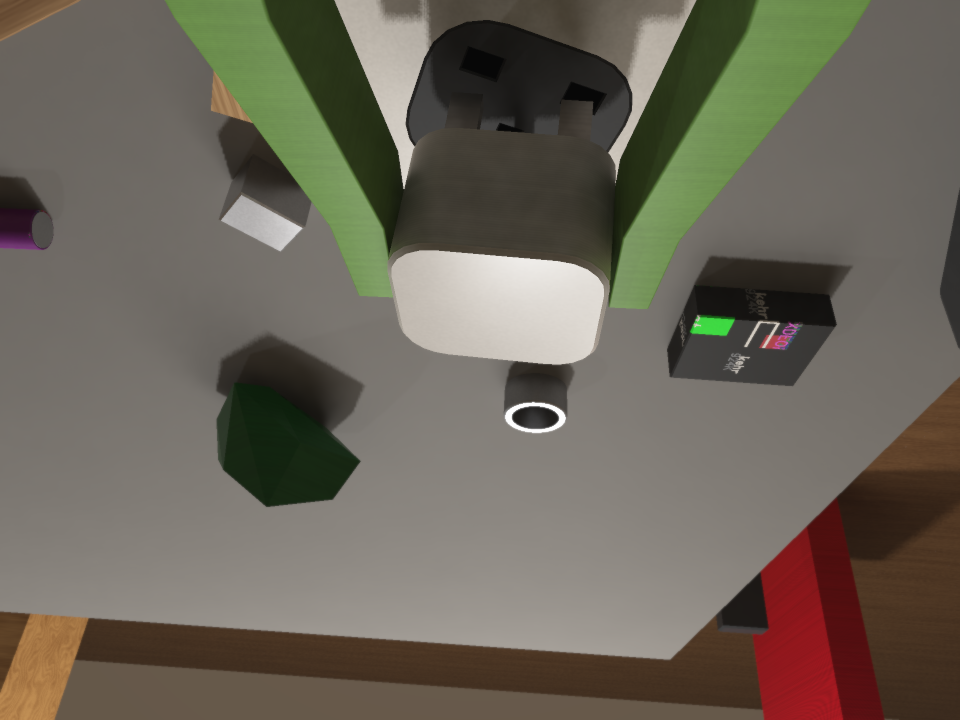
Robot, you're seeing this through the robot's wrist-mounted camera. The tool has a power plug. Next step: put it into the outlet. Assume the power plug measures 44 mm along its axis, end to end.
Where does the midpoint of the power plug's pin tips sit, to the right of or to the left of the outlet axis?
right
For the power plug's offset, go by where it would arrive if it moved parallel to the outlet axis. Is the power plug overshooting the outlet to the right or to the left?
right
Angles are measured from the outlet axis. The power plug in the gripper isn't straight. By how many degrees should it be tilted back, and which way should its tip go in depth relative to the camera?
5.1°, tip away from the camera
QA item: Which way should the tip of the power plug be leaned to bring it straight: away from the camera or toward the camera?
The tip should be leaned 5.1° away from the camera.
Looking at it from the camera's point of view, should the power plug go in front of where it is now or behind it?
front
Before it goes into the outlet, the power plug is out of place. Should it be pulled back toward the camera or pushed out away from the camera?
Pulled back
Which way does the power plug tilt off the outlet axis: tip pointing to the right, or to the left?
right
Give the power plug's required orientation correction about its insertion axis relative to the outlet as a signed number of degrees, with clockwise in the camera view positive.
20.2°
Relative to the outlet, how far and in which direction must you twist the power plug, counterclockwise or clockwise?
Twist it 20.2° clockwise.
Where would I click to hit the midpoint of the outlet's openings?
(516, 117)
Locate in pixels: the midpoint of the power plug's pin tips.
(521, 137)
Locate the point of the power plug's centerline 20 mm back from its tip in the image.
(510, 210)
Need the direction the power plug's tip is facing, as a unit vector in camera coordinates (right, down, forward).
[0.13, -0.87, 0.48]
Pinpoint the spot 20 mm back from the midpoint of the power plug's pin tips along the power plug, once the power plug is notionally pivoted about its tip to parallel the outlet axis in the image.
(518, 204)
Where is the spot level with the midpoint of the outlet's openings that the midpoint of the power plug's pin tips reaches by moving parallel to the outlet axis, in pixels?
(521, 127)
